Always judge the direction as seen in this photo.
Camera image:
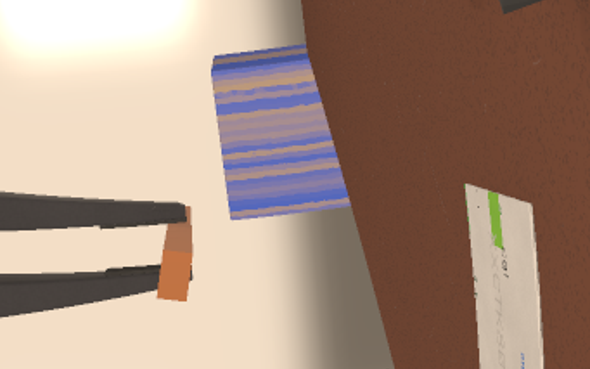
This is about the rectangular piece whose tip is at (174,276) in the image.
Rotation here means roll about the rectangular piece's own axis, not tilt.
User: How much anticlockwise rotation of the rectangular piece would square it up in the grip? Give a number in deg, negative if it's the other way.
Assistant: 13
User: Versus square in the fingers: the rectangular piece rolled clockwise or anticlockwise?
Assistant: clockwise
